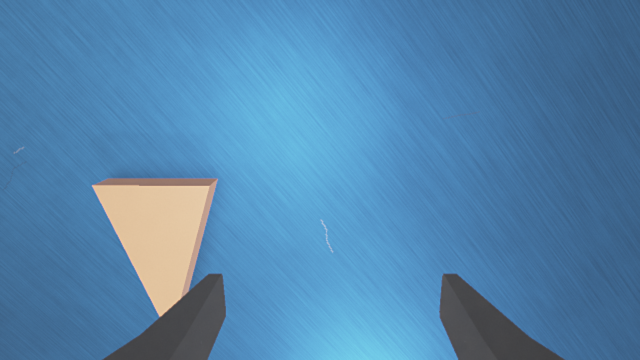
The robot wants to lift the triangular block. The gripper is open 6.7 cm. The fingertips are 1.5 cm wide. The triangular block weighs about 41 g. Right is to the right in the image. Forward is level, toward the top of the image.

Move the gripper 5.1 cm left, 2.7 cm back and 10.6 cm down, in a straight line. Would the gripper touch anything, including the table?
Yes.
